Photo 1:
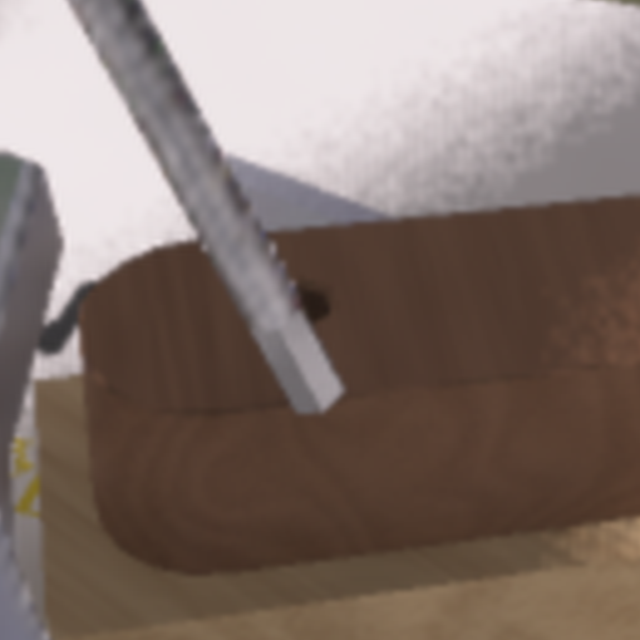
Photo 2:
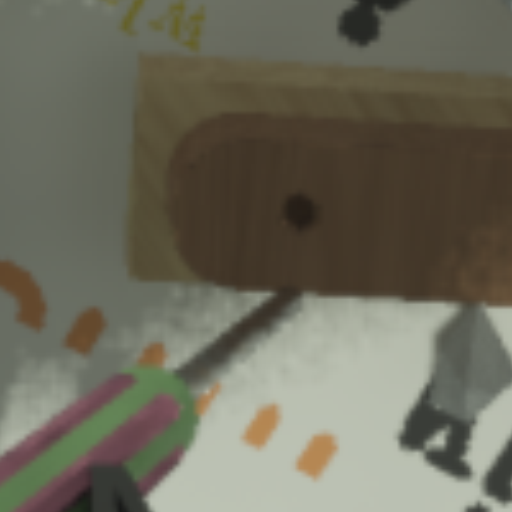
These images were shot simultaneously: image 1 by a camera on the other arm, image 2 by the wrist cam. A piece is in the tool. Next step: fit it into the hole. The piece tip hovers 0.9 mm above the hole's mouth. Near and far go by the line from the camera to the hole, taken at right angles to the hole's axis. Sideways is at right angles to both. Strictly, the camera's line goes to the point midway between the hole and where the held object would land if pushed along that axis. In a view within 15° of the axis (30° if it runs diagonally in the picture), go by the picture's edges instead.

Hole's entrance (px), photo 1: (301, 301)
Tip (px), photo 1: (319, 396)
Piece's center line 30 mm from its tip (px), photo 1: (171, 122)
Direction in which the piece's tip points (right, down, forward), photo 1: [0.29, 0.77, 0.57]
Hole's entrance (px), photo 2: (300, 212)
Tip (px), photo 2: (291, 299)
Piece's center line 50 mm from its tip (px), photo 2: (196, 376)
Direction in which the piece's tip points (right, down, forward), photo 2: [0.35, -0.20, 0.91]
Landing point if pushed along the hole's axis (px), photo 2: (290, 297)
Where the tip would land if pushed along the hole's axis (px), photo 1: (319, 403)

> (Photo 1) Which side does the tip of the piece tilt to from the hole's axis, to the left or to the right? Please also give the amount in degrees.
Right, 21 degrees

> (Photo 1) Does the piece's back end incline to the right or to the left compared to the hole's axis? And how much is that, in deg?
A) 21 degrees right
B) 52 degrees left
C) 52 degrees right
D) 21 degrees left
D

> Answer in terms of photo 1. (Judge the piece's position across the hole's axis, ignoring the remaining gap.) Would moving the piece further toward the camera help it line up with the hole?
No

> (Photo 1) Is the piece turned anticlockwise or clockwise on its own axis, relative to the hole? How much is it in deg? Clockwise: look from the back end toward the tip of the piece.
Unclear from this view: somewhere between 3 degrees clockwise and 30 degrees anticlockwise. A closer look or another angle would help.

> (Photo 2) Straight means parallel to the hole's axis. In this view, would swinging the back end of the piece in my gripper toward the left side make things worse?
Yes
